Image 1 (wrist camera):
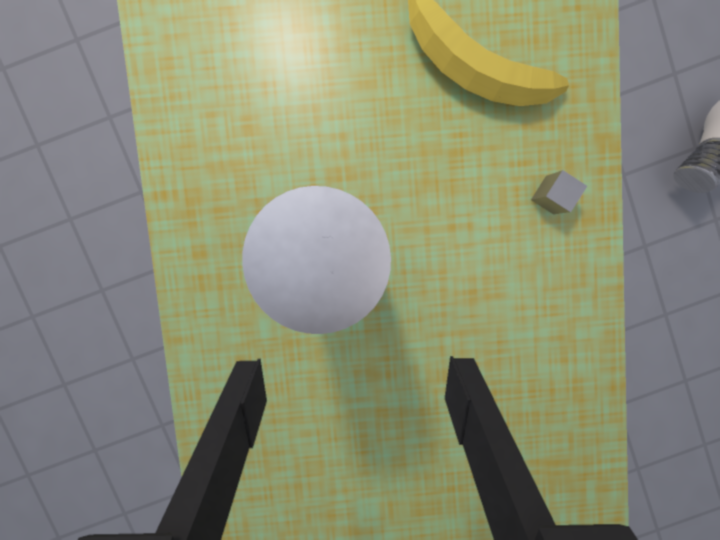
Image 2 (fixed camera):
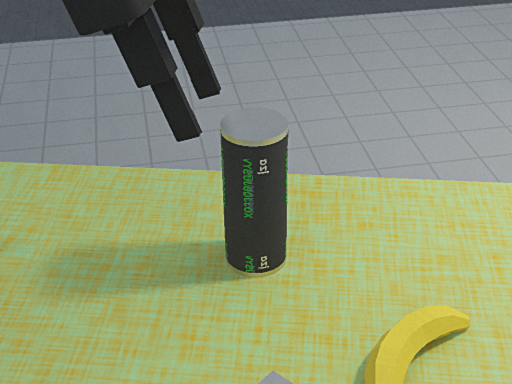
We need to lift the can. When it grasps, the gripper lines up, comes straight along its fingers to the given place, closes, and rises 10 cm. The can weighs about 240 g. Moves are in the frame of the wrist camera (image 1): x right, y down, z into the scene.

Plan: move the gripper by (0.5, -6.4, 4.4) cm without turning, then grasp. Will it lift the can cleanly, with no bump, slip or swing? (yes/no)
no
